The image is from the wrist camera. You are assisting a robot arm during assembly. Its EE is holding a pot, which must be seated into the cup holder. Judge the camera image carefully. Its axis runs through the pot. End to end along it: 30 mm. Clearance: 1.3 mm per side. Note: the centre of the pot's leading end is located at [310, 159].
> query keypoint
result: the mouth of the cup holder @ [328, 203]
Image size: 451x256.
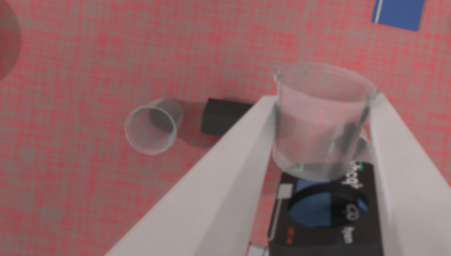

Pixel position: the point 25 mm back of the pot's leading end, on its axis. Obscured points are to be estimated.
[324, 93]
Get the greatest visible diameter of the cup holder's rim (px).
81 px
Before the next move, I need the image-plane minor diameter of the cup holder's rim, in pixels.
46 px
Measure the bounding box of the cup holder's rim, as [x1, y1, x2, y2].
[287, 182, 368, 228]
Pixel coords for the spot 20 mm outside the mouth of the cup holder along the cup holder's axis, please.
[326, 151]
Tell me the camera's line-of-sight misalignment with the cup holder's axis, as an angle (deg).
58.8°
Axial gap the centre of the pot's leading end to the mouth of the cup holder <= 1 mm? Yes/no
No
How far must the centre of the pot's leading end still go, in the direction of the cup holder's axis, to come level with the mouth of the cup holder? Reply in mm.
17.8 mm
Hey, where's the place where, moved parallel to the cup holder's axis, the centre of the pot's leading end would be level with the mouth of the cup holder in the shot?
[312, 206]
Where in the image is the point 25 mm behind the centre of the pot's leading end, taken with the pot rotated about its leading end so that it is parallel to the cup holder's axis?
[308, 91]
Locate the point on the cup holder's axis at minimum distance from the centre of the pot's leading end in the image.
[326, 157]
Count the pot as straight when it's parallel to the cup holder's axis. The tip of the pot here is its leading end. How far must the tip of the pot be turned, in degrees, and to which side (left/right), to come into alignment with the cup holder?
13.1 degrees, right
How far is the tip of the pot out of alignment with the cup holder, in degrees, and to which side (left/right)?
13.1 degrees, left
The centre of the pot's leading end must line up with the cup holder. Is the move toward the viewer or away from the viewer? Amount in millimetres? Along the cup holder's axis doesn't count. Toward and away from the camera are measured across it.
Away, 1.2 mm
